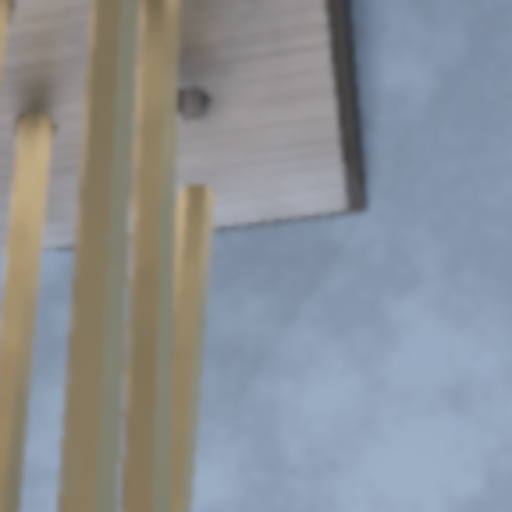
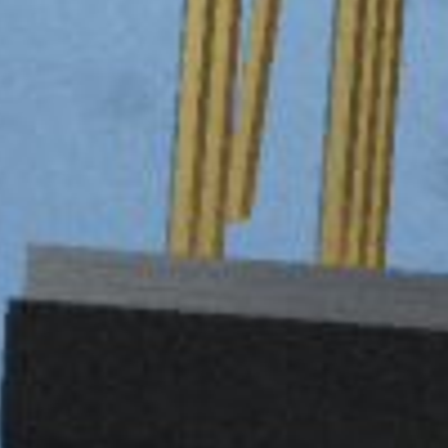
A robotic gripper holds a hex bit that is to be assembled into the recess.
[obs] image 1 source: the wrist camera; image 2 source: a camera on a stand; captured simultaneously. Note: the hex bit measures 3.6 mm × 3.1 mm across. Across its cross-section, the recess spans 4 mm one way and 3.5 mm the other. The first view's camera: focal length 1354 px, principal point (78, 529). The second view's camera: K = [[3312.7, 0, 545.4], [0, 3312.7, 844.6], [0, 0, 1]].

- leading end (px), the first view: (196, 193)
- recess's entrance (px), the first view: (189, 104)
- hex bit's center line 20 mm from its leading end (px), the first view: (182, 362)
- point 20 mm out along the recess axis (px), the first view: (187, 259)
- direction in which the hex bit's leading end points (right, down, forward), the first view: [0.10, -0.88, 0.46]
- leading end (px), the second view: (235, 220)
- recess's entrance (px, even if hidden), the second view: (227, 298)
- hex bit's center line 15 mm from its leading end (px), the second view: (253, 89)
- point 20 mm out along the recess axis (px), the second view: (241, 120)
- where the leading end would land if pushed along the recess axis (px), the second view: (229, 300)
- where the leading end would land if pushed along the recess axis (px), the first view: (197, 125)
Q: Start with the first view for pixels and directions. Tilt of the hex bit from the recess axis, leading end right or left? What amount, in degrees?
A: 3° right
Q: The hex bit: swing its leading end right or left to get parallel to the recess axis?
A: left
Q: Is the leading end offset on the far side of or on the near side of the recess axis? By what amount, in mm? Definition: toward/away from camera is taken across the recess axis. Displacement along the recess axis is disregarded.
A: 3 mm to the far side
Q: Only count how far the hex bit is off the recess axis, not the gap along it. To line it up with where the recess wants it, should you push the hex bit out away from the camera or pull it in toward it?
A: Pull in
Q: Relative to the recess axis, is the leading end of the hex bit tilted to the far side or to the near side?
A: near side
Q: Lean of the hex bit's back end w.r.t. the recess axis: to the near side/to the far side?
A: far side
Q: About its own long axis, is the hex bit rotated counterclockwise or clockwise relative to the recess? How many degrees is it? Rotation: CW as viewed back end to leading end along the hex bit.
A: Hard to tell from this view: probably between 19° clockwise and 11° counterclockwise. A closer look or another angle would help.
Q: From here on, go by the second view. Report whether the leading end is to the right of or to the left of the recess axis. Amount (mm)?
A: 0 mm
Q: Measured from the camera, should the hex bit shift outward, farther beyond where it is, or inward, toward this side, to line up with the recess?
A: Inward
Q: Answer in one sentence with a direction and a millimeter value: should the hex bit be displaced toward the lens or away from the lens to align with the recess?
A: It should be displaced 3 mm toward the lens.
